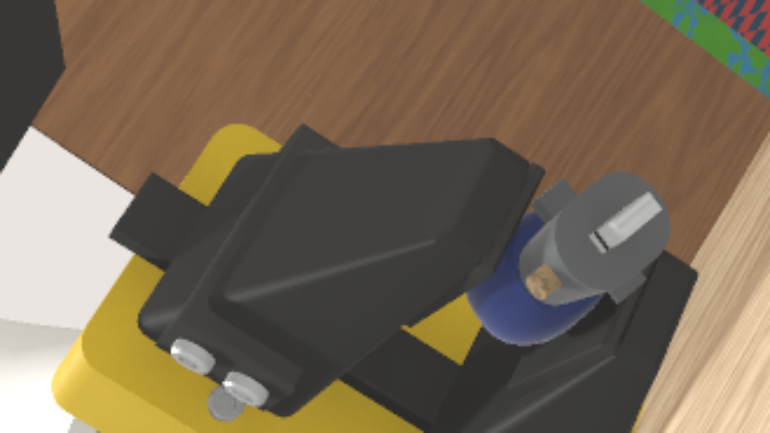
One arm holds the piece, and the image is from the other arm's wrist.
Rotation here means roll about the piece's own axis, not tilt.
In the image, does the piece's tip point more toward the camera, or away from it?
Toward
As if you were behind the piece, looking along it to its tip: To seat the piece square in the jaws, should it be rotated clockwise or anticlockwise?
Clockwise
